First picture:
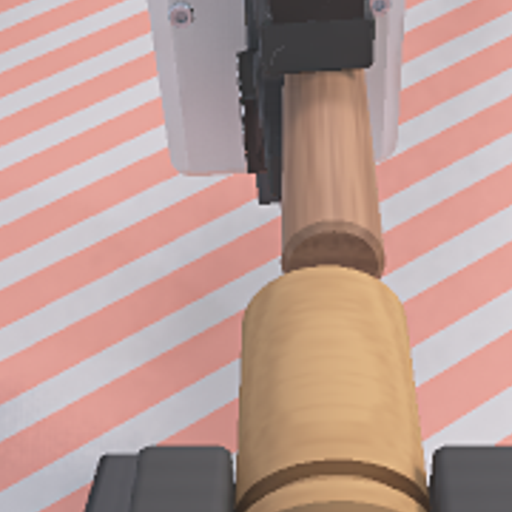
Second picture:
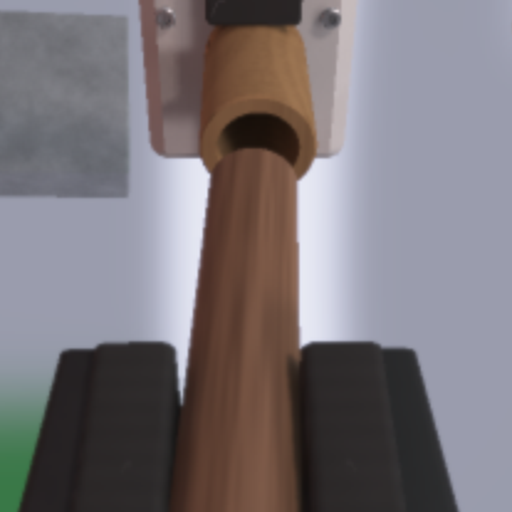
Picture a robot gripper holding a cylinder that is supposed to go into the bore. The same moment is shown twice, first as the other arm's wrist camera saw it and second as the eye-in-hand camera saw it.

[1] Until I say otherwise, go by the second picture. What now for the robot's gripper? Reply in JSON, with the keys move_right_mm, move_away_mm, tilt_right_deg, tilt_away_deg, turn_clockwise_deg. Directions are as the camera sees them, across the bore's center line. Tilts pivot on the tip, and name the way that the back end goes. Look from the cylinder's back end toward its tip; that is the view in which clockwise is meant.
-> {"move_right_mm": 0.7, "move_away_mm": 1.3, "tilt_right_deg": 3, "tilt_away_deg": 0, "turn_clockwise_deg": 0}
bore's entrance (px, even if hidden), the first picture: [324, 325]
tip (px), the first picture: [333, 267]
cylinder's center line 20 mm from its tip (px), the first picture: [328, 167]
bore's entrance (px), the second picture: [258, 148]
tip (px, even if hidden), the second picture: [253, 182]
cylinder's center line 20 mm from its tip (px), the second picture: [248, 284]
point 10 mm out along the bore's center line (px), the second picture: [259, 190]
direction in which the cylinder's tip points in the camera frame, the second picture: [0.03, -0.66, 0.75]
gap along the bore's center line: 9.9 mm
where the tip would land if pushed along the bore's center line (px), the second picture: [252, 141]
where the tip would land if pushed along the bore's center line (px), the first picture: [336, 331]

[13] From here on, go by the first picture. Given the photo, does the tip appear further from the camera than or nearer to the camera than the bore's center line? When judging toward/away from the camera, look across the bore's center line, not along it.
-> further
